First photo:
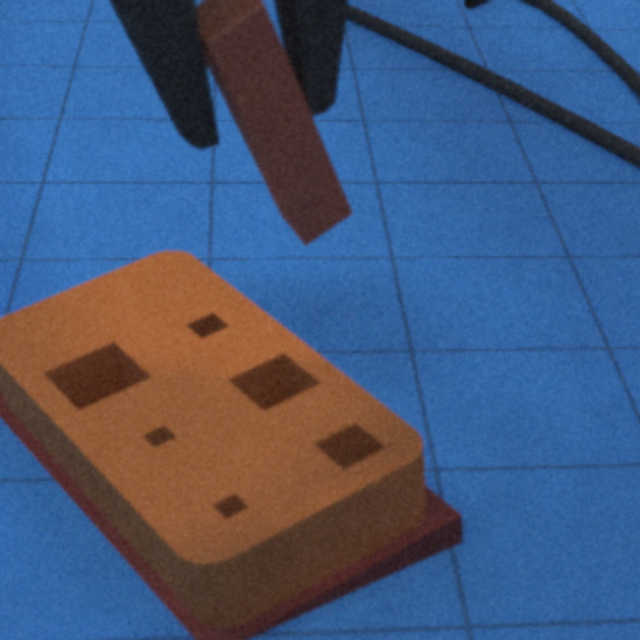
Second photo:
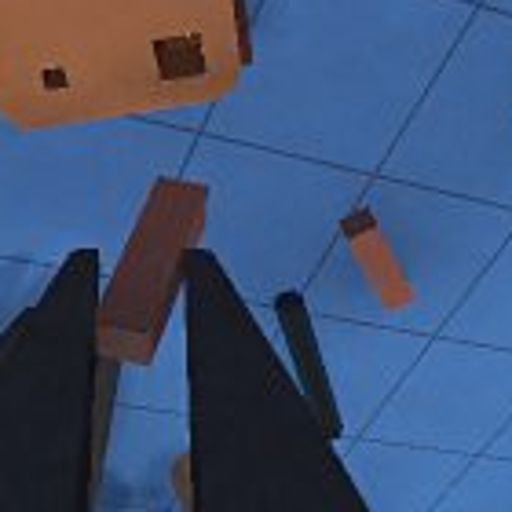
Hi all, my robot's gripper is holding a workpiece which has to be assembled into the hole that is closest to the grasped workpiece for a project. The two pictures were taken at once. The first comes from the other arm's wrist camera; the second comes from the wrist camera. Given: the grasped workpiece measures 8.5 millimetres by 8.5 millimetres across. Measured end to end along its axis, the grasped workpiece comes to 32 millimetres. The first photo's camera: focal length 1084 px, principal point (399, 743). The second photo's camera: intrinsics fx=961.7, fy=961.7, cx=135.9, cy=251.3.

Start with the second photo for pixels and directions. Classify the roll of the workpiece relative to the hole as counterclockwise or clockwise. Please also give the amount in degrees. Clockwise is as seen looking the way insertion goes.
10 deg clockwise
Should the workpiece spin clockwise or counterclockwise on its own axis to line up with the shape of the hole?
Counterclockwise
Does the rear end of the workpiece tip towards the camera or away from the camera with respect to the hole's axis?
Away
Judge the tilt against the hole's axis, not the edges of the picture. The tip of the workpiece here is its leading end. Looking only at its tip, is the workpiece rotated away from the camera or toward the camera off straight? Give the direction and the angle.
Toward the camera, 3°
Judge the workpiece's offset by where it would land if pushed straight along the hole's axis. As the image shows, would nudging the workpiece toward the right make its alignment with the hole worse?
No
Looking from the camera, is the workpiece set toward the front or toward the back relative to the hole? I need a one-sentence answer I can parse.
It is set toward the back.
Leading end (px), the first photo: (318, 217)
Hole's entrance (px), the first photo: (349, 444)
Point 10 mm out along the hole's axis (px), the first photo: (344, 398)
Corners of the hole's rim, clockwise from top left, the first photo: (314, 443), (356, 421), (386, 446), (343, 468)
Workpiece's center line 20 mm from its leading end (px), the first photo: (262, 96)
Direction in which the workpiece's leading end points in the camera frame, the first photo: [0.31, 0.39, 0.87]
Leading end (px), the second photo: (183, 198)
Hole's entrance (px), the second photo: (180, 57)
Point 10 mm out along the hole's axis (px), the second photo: (182, 85)
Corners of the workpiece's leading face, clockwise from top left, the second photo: (158, 173), (208, 184), (207, 221), (158, 211)
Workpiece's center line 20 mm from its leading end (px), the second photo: (146, 284)
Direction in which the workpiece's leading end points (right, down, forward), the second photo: [0.31, -0.69, 0.65]
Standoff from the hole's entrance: 42.9 mm
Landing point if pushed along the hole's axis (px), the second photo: (174, 62)
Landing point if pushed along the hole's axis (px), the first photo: (346, 449)
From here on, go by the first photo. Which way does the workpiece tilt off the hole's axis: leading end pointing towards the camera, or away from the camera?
Away
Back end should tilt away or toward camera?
away
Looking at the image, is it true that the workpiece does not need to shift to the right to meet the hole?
No
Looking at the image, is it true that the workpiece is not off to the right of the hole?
Yes
